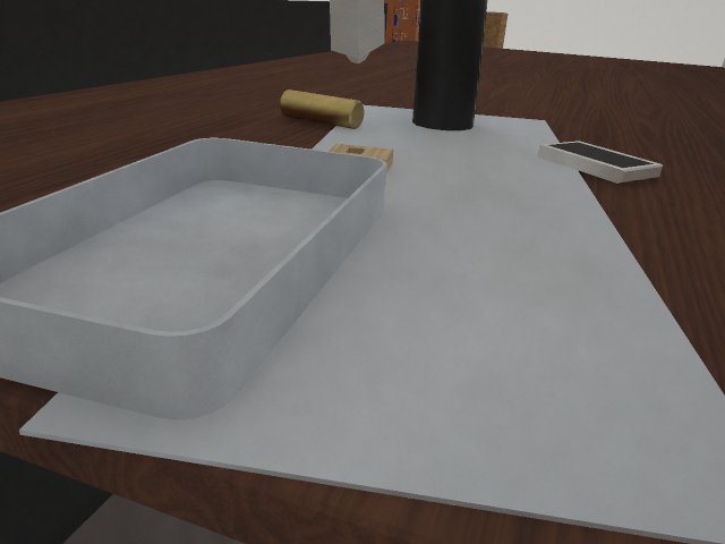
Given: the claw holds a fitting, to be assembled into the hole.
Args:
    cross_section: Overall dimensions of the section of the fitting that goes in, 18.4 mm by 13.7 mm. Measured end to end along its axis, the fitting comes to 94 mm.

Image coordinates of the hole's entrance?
[355, 150]
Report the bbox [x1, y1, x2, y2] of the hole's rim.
[344, 147, 365, 154]
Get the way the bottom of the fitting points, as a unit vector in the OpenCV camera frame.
[0.01, 0.71, 0.70]
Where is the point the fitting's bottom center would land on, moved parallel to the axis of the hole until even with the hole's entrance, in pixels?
[353, 151]
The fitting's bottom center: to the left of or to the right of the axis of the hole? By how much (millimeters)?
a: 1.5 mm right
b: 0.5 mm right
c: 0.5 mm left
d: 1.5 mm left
d
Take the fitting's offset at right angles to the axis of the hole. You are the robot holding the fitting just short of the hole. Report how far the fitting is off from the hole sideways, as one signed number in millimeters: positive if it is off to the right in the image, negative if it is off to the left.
-1.5 mm
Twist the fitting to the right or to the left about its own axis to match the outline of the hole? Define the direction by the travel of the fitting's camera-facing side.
right
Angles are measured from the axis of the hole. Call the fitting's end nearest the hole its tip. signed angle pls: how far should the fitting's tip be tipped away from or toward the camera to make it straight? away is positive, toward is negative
-18.7°
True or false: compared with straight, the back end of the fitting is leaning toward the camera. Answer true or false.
true
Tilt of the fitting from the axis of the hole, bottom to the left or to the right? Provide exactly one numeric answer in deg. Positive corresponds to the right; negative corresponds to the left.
3.8
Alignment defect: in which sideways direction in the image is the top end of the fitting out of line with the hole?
Left
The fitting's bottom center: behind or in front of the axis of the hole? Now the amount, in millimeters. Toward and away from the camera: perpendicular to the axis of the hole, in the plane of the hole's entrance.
Unclear from this view: probably between 7.0 mm in front and 10.0 mm behind. A closer look or another angle would help.
